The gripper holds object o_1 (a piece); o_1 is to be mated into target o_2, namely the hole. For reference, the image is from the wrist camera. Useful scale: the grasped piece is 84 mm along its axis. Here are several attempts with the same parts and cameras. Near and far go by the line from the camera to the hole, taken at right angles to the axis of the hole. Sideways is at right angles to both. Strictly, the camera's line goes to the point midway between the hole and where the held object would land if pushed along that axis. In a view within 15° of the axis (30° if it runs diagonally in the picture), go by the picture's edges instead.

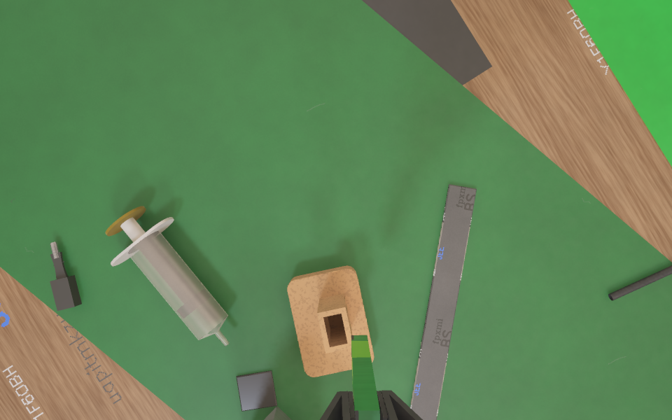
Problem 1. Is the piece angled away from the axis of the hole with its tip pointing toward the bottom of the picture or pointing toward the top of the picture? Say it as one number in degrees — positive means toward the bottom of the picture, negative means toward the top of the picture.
0

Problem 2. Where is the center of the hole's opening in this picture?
(335, 330)

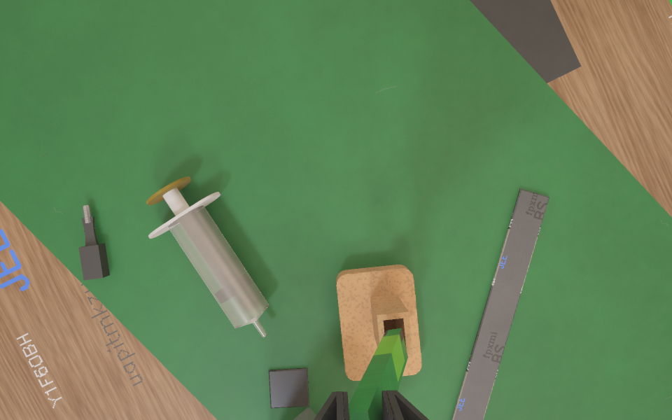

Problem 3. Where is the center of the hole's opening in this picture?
(394, 335)

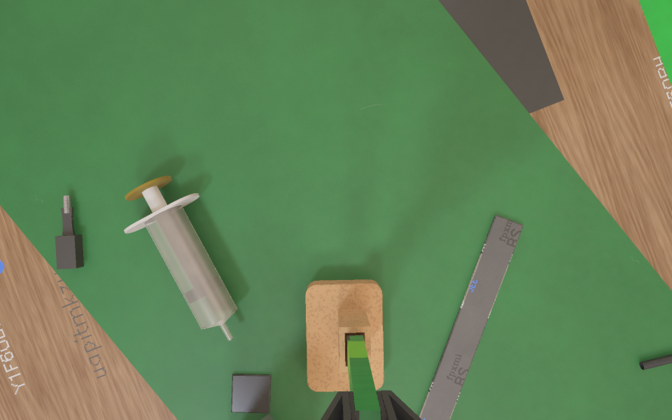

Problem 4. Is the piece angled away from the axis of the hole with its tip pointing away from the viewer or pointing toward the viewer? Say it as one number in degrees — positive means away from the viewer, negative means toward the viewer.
0

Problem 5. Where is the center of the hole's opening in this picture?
(355, 349)

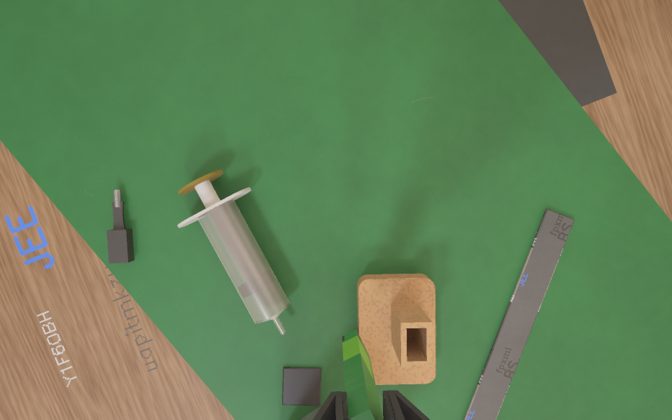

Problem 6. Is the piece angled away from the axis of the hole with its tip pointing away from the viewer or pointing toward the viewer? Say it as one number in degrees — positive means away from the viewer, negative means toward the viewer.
0

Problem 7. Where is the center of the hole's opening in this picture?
(416, 344)

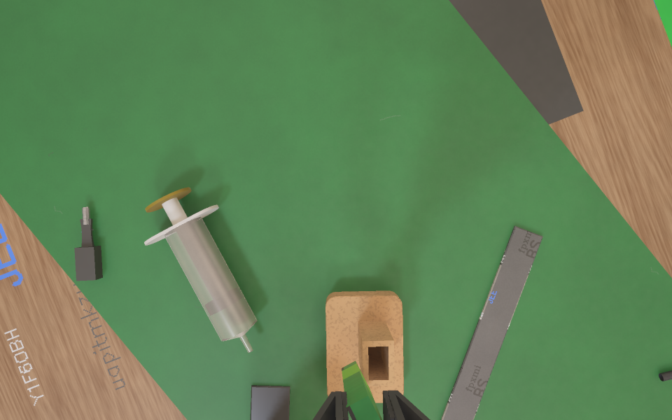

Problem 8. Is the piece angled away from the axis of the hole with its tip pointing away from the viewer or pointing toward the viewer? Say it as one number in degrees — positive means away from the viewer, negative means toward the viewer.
+10

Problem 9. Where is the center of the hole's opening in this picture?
(378, 363)

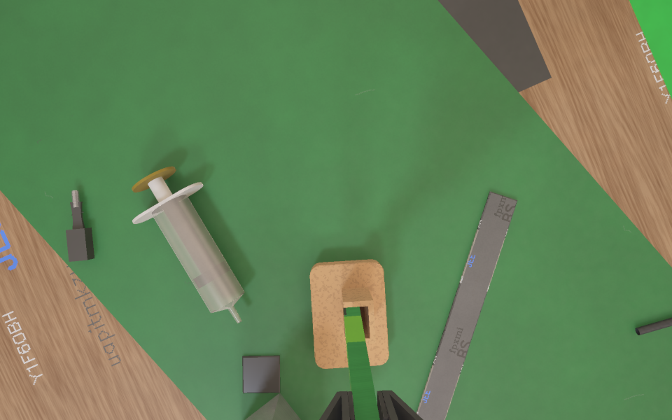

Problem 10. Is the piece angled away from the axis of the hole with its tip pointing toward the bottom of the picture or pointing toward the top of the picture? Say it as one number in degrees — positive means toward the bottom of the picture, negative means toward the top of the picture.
-11

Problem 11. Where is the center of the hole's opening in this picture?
(359, 322)
